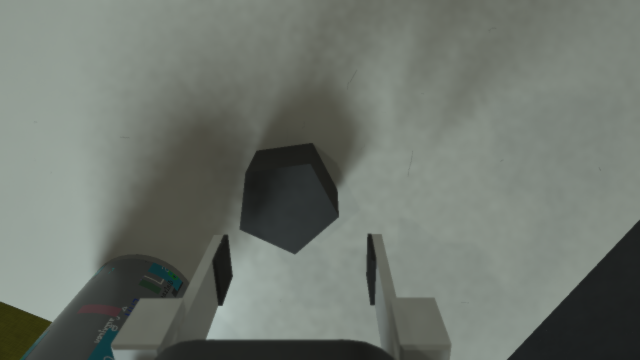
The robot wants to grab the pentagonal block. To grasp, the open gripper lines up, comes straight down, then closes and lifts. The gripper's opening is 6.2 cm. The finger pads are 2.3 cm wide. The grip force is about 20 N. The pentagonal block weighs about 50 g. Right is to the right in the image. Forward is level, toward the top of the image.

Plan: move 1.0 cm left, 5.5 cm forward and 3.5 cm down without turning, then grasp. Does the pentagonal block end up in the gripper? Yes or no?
No

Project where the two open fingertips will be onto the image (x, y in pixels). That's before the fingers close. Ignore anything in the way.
(216, 119) and (344, 118)

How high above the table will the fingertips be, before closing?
2.0 cm

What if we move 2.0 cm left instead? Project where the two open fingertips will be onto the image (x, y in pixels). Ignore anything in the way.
(187, 255) and (323, 254)

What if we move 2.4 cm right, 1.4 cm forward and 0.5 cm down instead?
(282, 222) and (419, 221)
